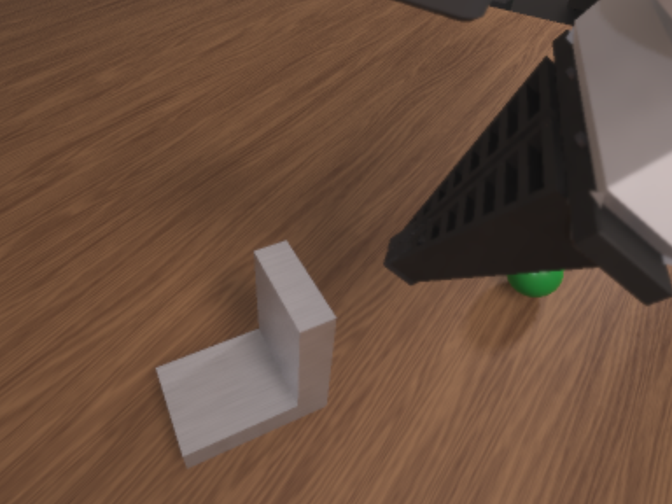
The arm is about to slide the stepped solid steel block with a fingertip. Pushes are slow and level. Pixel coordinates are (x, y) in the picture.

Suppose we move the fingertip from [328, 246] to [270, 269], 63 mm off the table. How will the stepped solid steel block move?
It slides, and turns counterclockwise by about 20° (seen from above).

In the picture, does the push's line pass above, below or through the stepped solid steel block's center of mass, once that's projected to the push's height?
Above it

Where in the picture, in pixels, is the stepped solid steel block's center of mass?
[265, 356]

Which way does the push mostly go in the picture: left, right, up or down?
left
